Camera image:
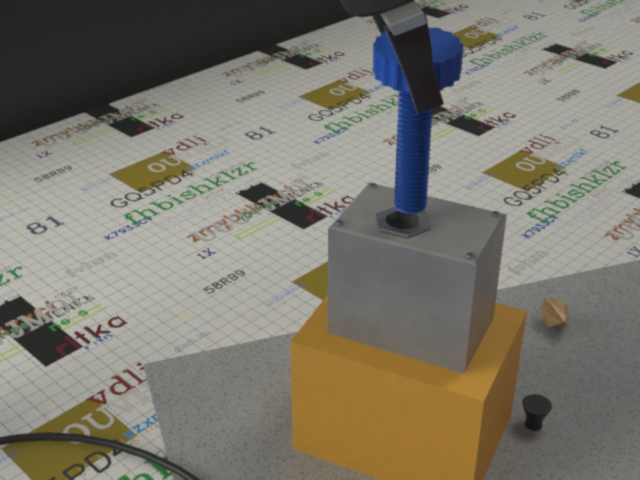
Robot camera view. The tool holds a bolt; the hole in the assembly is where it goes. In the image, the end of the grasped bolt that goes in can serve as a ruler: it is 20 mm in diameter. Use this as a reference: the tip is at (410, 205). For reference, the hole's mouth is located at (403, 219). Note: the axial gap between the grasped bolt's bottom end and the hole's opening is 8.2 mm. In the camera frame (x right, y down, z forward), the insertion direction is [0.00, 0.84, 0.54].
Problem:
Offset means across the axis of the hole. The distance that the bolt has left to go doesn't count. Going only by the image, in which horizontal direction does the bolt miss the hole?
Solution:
Rightward
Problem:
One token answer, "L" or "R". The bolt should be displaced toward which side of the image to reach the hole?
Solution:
L
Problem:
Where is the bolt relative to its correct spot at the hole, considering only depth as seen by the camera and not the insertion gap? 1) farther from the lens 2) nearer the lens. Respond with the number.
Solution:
1
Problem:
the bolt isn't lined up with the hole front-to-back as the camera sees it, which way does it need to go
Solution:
forward, toward the camera
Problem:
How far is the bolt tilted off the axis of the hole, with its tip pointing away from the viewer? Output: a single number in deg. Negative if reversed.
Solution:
+5
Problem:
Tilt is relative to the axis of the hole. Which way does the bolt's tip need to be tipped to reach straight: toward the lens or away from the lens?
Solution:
Toward the lens, by 5°.
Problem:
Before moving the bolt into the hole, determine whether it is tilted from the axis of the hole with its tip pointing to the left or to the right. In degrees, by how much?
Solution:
Right, 1°
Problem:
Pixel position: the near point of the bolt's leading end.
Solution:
(409, 214)
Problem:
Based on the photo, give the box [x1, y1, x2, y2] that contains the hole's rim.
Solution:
[385, 210, 420, 229]
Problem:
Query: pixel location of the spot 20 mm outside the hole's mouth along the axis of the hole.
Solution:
(404, 191)
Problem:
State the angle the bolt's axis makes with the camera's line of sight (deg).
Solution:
55°
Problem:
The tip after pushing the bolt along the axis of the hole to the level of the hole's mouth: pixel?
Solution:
(409, 217)
